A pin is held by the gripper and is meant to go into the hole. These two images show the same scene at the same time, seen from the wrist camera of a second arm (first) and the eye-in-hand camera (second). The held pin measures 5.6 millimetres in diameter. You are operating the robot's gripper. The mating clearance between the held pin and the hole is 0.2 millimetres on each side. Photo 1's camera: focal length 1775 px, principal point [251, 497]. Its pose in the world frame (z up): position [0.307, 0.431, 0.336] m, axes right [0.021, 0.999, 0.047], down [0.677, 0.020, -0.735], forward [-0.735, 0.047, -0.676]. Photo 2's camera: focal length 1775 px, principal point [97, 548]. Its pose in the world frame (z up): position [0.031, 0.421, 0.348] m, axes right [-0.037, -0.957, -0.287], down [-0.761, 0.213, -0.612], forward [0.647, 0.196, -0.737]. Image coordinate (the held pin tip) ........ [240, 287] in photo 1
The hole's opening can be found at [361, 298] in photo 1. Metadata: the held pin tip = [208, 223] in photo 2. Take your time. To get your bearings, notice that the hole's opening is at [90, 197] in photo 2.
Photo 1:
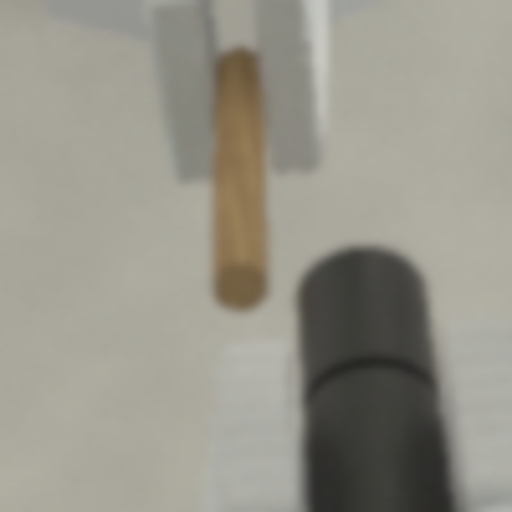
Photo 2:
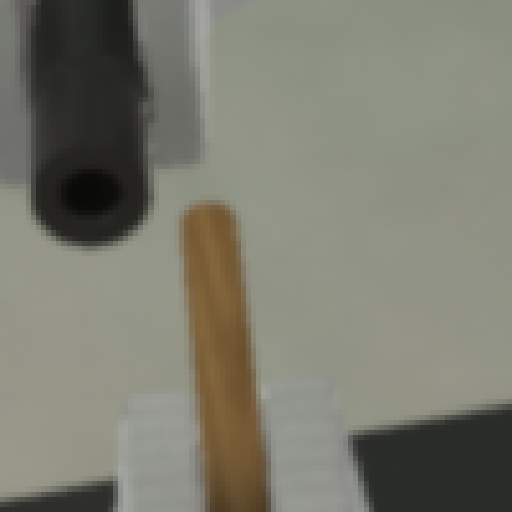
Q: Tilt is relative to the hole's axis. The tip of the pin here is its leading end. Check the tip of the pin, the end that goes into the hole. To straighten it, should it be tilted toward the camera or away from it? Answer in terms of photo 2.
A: Away from it
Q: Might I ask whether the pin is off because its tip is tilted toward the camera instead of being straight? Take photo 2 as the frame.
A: Yes
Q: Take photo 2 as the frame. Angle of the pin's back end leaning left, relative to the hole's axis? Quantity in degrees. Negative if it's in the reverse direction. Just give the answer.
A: 0
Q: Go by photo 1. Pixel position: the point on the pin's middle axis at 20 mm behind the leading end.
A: [239, 181]
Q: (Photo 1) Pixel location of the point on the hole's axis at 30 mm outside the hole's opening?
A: [344, 113]
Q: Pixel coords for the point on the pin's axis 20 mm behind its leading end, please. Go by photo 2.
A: [224, 371]
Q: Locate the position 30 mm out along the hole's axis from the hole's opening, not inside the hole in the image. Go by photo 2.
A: [95, 395]
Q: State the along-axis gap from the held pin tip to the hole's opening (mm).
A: 4.8
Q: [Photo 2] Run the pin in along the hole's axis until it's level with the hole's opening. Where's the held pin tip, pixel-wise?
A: [205, 194]
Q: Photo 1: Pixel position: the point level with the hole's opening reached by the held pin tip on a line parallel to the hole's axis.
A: [240, 320]
